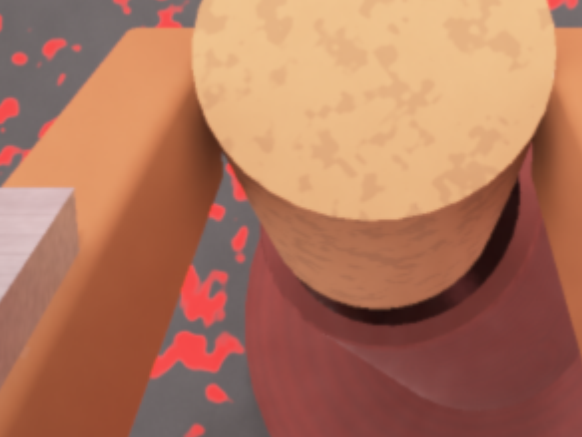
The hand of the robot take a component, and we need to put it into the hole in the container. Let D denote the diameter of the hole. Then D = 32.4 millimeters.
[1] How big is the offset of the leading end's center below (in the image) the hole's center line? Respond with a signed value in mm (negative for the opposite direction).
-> 1

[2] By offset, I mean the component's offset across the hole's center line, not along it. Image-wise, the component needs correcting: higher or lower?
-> Higher

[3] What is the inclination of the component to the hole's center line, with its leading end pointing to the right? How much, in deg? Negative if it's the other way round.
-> -17

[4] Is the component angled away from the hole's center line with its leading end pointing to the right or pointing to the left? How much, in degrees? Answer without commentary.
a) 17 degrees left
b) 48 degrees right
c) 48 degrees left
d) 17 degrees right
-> a
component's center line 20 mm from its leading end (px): [377, 136]
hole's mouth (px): [396, 201]
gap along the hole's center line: 6 mm
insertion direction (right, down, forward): [0.29, 0.37, 0.88]
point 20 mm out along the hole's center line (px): [346, 147]
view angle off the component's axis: 18 degrees
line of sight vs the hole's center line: 25 degrees
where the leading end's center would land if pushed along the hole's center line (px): [395, 208]
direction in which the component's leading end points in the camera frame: [0.00, 0.36, 0.93]
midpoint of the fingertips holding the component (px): [377, 105]
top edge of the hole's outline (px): [396, 85]
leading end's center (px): [380, 192]
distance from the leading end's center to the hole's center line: 1 mm
